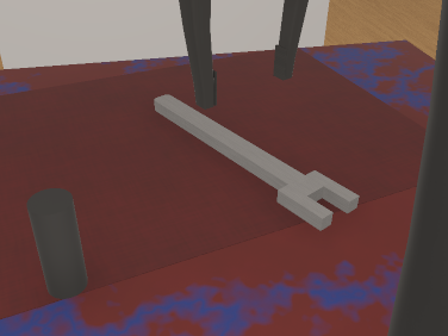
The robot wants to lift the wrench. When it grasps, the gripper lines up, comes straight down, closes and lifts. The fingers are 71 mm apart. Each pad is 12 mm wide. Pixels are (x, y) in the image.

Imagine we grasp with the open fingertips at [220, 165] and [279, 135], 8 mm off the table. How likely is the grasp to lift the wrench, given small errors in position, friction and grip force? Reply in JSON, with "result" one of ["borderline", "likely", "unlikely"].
{"result": "likely"}
